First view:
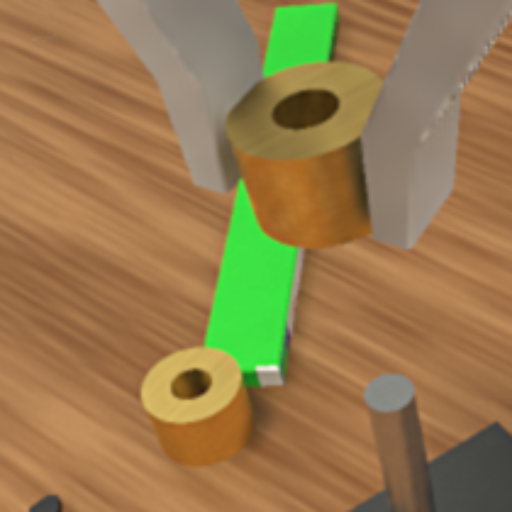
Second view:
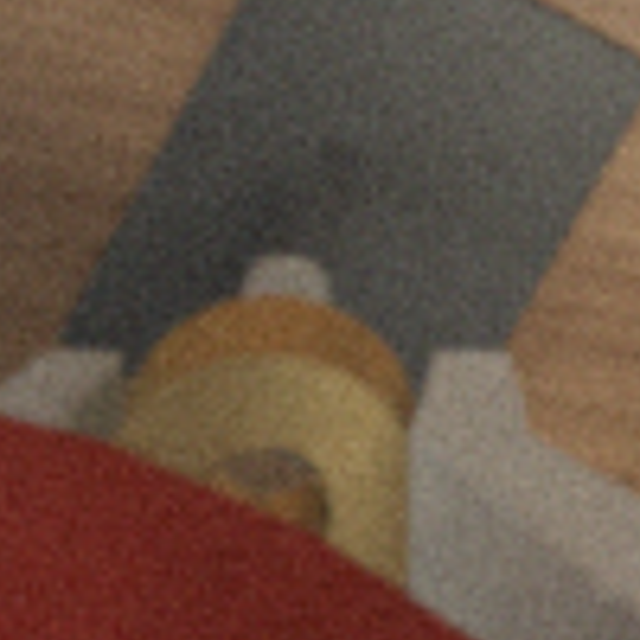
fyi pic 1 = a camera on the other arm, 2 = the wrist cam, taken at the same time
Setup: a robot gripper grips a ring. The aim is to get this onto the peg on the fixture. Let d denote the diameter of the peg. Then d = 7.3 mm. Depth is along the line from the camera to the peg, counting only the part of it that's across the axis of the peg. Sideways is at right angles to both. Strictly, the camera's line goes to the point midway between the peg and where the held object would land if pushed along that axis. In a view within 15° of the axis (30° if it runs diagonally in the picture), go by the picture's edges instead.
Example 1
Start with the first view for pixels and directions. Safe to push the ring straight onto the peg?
No. Swing the ring's tail end 3 degrees to the right and 3 degrees toward the viewer, pivoting on its leading end. Shift the ring 2 mm to the right and 2 mm toward the viewer. Then slide it straight on.
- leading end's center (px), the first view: (331, 198)
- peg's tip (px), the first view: (389, 392)
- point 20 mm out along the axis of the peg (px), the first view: (368, 294)
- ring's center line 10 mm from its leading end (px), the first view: (313, 135)
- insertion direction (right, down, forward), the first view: [0.10, 0.69, 0.72]
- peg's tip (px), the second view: (286, 296)
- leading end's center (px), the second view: (271, 435)
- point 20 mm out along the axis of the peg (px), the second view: (259, 364)
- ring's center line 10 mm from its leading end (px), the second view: (265, 489)
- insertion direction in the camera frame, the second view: [-0.06, -0.14, 0.99]
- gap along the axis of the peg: 36 mm
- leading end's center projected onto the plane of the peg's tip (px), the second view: (317, 296)
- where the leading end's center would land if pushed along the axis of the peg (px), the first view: (373, 387)
